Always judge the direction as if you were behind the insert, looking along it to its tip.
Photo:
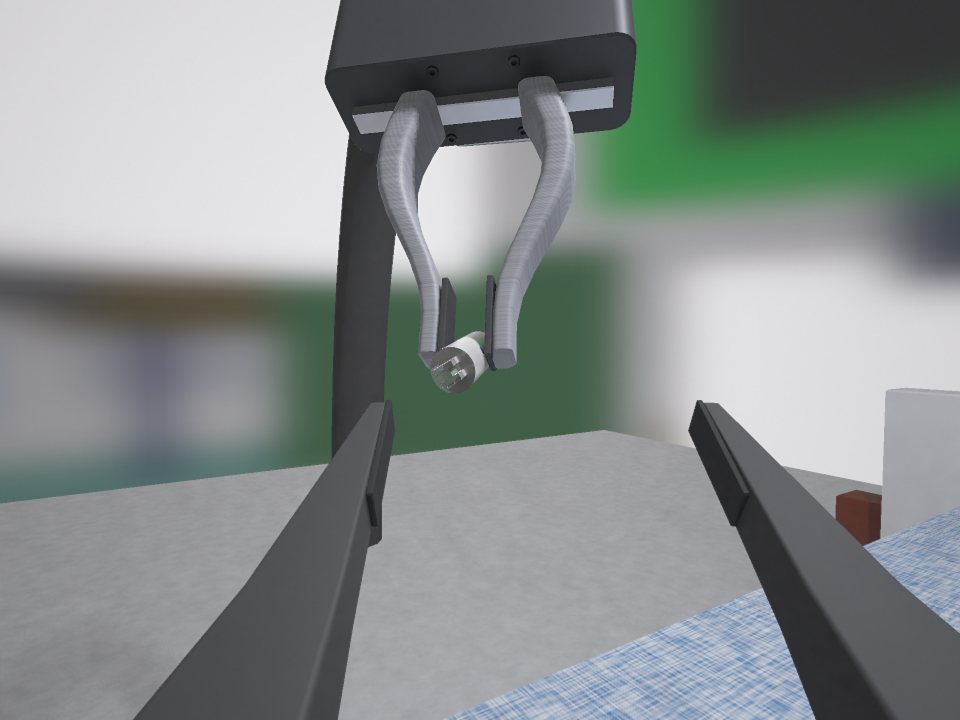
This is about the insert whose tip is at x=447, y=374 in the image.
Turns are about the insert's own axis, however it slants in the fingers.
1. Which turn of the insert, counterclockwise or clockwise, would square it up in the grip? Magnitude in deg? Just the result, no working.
counterclockwise, 28°
